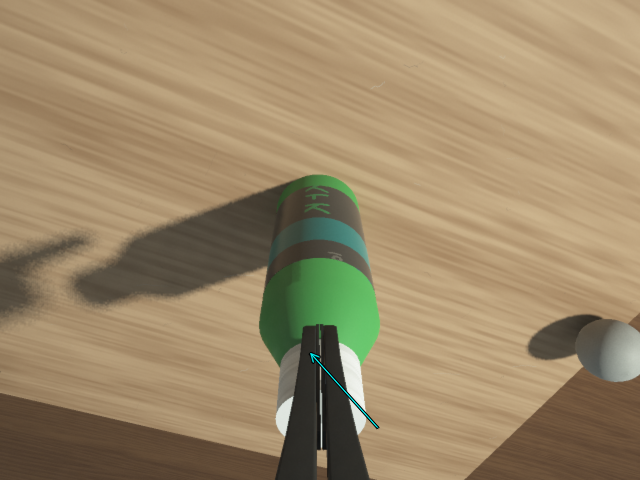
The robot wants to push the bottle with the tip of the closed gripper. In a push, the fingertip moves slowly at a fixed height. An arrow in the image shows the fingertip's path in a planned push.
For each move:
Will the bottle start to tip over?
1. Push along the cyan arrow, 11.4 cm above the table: Yes
